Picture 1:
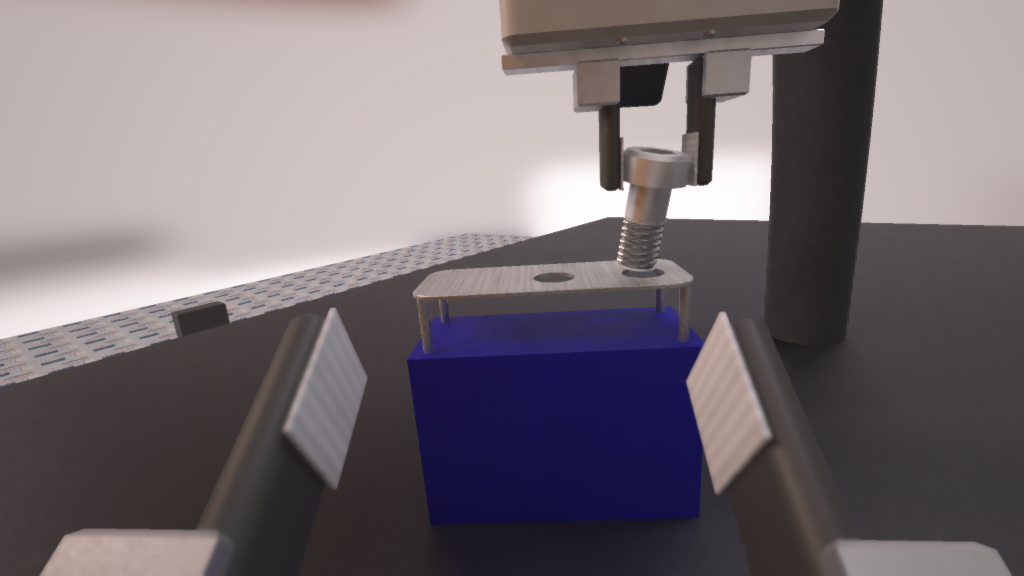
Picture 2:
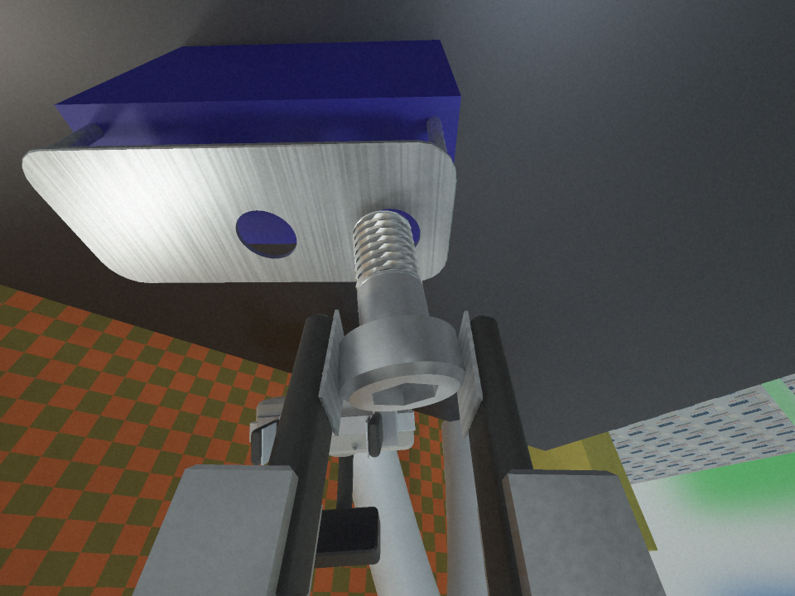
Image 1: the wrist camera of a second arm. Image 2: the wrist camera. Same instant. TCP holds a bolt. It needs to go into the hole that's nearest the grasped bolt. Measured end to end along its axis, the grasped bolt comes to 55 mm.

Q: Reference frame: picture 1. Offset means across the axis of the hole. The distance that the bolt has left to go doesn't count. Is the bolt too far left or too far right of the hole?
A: left
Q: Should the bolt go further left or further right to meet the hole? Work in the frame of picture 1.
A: right
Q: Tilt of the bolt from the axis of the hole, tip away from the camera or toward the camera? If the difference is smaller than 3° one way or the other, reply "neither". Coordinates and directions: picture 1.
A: Away
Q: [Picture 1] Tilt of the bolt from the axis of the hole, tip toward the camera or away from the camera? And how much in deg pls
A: Away, 7°
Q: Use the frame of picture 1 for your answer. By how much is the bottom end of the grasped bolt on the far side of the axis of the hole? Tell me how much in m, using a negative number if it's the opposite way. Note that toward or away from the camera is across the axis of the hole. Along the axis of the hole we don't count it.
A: +0.0028
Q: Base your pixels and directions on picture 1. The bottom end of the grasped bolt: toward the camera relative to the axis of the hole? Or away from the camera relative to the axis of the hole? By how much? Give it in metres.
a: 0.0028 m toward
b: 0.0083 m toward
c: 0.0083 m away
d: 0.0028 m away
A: d
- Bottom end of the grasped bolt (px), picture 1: (635, 265)
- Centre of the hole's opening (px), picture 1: (642, 272)
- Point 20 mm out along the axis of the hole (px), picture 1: (643, 232)
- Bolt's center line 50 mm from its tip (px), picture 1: (655, 163)
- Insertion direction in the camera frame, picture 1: [0.06, 0.96, 0.27]
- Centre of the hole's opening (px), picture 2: (390, 234)
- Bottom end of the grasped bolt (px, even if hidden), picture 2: (381, 231)
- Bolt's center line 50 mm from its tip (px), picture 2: (402, 374)
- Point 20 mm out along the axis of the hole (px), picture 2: (388, 274)
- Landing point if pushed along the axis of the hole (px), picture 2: (382, 226)
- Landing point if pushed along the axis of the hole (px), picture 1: (635, 271)
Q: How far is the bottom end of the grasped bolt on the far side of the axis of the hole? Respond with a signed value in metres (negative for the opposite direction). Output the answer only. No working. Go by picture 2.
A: -0.0032
